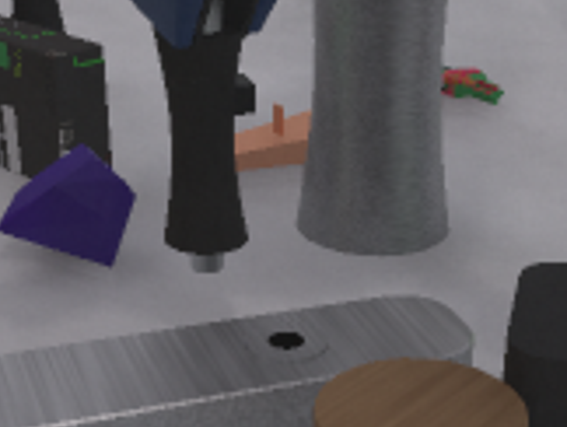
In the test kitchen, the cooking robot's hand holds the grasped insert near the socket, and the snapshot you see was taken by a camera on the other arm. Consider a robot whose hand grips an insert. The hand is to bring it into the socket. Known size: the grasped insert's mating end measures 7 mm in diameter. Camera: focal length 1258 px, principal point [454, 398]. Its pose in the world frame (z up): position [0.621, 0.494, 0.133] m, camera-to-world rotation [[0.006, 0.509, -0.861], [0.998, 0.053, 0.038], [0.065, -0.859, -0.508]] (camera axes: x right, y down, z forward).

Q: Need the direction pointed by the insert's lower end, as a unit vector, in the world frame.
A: [0.00, 0.00, -1.00]
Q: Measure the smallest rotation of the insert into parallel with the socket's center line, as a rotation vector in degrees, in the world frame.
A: [0, 0, 0]
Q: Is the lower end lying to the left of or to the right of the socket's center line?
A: Left
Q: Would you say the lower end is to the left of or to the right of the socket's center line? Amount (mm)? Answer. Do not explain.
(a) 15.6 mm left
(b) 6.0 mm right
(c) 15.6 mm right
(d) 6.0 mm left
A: a
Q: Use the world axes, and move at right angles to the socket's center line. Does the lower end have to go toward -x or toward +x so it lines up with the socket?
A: +x
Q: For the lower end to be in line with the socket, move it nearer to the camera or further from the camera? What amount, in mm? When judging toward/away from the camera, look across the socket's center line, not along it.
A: 30.3 mm nearer
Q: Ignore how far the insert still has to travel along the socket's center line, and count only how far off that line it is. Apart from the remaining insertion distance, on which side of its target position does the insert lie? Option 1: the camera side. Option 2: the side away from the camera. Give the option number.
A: 2
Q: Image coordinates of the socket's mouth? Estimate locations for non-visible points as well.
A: [286, 340]
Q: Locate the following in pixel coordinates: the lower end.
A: [207, 267]
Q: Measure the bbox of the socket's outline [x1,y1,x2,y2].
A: [267, 331, 305, 349]
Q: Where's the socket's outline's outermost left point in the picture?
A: [267, 340]
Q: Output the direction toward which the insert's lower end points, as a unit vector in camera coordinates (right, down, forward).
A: [-0.07, 0.86, 0.51]
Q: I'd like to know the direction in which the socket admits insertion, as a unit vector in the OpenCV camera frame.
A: [-0.07, 0.86, 0.51]
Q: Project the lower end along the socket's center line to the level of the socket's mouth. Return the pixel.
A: [207, 274]
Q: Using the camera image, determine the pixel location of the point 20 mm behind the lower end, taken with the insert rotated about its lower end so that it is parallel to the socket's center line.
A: [204, 178]
